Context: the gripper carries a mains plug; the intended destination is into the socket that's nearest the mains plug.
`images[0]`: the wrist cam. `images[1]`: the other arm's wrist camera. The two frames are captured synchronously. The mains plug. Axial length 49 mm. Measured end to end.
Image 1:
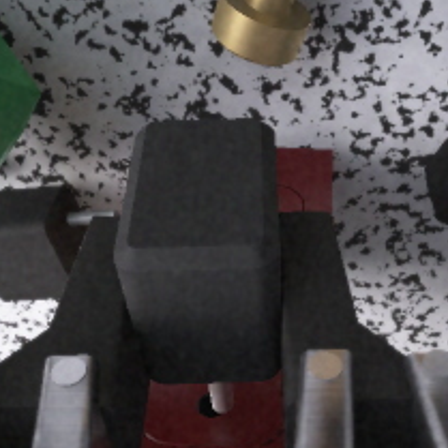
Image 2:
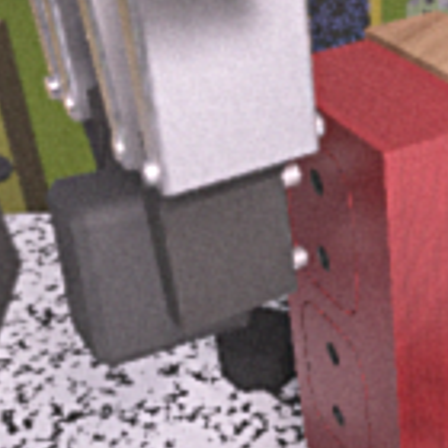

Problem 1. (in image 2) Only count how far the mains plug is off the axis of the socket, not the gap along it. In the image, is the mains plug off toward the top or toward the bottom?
Top
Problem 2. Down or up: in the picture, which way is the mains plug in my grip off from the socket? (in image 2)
up
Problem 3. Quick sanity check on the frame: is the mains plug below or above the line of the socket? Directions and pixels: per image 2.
Above
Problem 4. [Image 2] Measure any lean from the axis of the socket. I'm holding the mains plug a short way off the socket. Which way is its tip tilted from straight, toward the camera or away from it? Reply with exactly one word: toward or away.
away
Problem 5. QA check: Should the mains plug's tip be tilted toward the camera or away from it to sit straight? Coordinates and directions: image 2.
The tip should be tilted 2° toward the camera.
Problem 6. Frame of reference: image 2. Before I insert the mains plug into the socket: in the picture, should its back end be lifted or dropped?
Dropped
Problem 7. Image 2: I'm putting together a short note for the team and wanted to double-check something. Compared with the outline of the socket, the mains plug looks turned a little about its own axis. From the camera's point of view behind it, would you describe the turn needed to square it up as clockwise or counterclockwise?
Clockwise
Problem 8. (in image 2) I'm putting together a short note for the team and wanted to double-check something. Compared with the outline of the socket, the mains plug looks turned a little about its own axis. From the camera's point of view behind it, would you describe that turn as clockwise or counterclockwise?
Counterclockwise
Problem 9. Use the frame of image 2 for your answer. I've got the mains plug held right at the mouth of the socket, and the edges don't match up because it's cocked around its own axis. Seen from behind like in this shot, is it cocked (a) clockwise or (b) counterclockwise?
b
